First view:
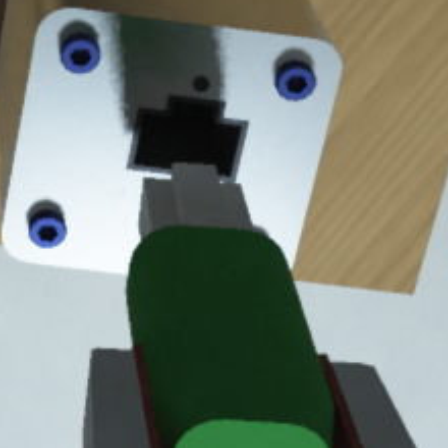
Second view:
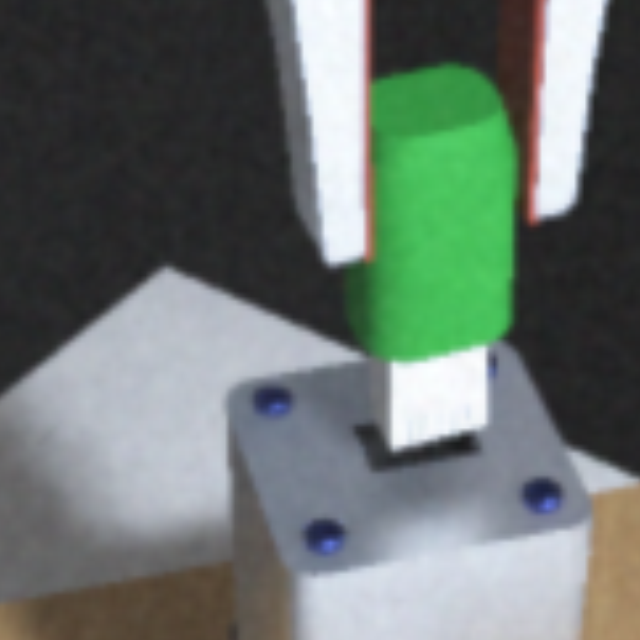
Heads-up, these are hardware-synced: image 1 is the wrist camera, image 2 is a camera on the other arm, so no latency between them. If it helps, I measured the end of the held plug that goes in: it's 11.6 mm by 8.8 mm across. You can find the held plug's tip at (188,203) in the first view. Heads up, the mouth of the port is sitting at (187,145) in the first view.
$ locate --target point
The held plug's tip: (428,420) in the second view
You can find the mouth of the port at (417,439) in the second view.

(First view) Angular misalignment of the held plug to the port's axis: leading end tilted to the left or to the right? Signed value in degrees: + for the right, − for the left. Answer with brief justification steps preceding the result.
Leading end at (188,203)
30 mm back along its center line: (226,370)
If it were straight, that would be at (233,371)
The difference has a component of 6.5 px to the left
At about 10.11 px/mm, that's 6.5 / 10.11 = 0.6 mm
Its back end leans asin(0.6 / 30) = 1° that way, so its leading end points to the right
Answer: 1
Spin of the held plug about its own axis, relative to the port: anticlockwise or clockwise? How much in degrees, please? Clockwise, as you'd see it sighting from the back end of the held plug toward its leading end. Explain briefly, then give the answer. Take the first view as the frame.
Across its leading end, its midline runs from (139,199) to (237,206)
Matched to the port, that would run from (140,196) to (236,209)
So it's rolled about 4° anticlockwise
Answer: Anticlockwise, 4°
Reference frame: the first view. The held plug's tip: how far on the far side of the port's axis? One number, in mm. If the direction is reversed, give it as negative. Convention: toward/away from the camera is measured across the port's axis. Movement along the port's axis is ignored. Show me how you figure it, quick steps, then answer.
The first view: leading end at (188,203), port at (187,145)
The second view: leading end at (428,420), port at (417,439)
Let g be the gap along the axis, d the offset away from the first view's camera, and s the offset to the right in the first view
s ≈ -1.7 mm
In the first view it looks 6.5 mm out along the axis: 0.53 g + 0.85 d + 0.01 s = 6.5
In the second view it looks 2.2 mm out along the axis: 0.75 g - 0.5 d + 0.44 s = 2.2
Solving: g = 6.4 mm, d = 3.7 mm
Answer: 3.7
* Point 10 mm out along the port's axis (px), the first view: (200,190)
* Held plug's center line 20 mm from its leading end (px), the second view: (428,285)
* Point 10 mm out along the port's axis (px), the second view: (419,376)
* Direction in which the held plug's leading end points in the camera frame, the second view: [0.04, 0.71, 0.70]
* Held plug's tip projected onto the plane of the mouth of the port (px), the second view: (427,461)
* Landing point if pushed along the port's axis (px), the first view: (180,173)
